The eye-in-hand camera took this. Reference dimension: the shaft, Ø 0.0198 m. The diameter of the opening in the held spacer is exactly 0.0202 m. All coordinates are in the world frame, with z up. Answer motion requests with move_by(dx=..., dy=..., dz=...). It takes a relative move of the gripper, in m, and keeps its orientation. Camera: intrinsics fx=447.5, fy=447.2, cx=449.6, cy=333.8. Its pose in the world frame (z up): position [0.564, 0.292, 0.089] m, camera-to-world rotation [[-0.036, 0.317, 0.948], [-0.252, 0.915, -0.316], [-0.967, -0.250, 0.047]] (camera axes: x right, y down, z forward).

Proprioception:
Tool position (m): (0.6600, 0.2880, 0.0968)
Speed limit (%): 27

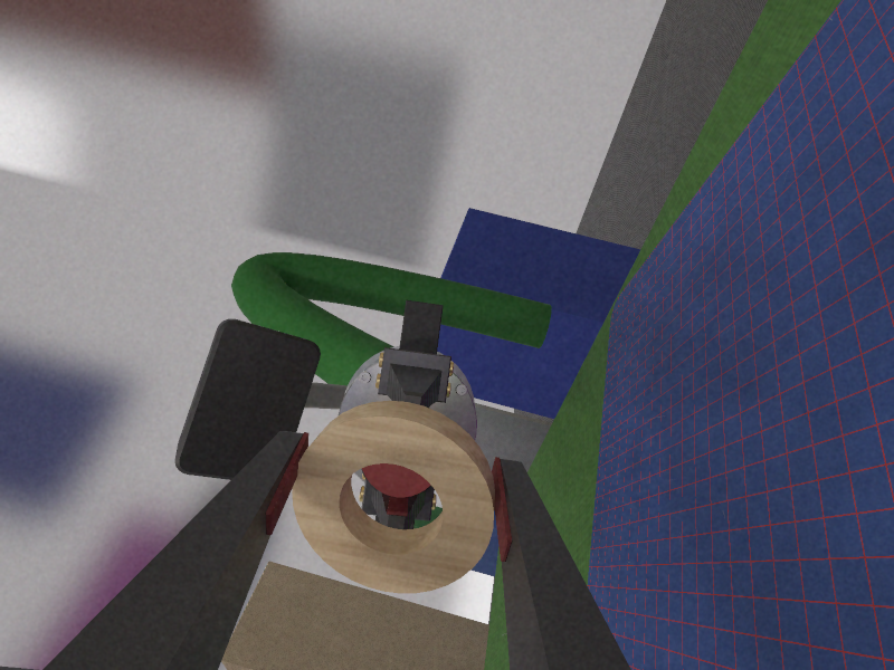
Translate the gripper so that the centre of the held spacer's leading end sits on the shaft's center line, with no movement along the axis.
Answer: move_by(dx=-0.0003, dy=-0.0071, dz=0.0013)
